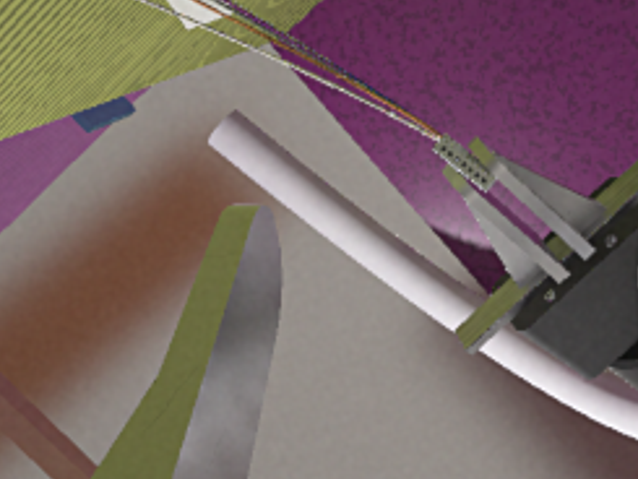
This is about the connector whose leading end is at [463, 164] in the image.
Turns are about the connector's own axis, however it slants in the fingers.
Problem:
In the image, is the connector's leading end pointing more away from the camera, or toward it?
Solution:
toward
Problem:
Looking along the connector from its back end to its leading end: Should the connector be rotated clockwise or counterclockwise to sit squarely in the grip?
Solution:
counterclockwise
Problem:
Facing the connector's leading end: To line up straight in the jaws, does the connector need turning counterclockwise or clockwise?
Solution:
clockwise
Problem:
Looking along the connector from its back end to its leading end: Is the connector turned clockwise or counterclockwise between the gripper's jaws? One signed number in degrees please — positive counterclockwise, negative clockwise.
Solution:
-8
